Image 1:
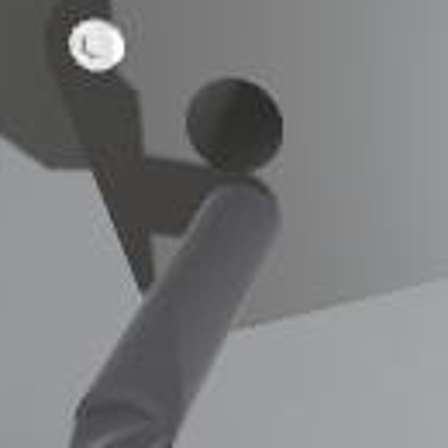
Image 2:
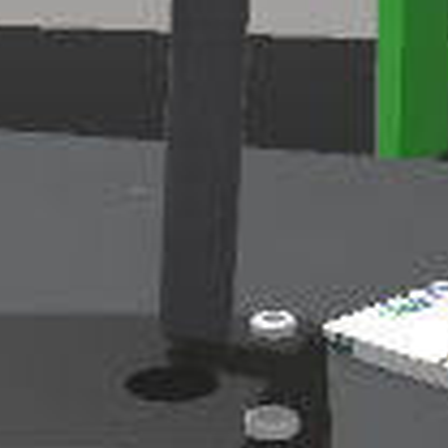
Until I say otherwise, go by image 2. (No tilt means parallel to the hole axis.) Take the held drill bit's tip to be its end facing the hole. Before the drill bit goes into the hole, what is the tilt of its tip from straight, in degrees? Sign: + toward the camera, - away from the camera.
+9°
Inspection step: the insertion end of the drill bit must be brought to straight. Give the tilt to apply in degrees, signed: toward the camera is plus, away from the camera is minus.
-9°
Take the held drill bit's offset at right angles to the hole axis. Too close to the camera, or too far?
Too far.
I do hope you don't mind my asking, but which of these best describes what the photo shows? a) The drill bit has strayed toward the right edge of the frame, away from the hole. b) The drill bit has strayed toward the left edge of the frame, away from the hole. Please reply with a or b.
a
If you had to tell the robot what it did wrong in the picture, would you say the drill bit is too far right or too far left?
I'd say it's too far right.
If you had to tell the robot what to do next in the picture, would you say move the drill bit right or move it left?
I'd say move it left.
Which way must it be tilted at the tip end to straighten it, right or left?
right
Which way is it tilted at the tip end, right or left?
left
